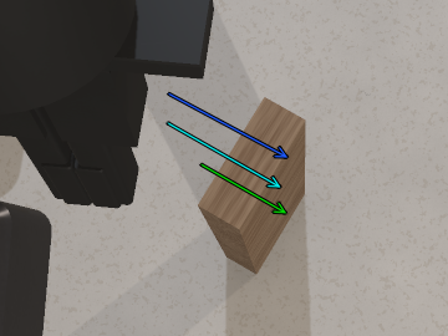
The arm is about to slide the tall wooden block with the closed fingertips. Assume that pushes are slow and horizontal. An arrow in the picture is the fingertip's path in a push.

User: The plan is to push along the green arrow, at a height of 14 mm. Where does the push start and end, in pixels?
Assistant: From (201, 164) to (284, 212)

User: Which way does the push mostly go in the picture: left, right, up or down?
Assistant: right

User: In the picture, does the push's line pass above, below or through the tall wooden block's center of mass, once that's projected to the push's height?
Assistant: Above it

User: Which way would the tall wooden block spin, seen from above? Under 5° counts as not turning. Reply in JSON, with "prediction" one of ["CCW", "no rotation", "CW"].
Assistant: {"prediction": "CW"}
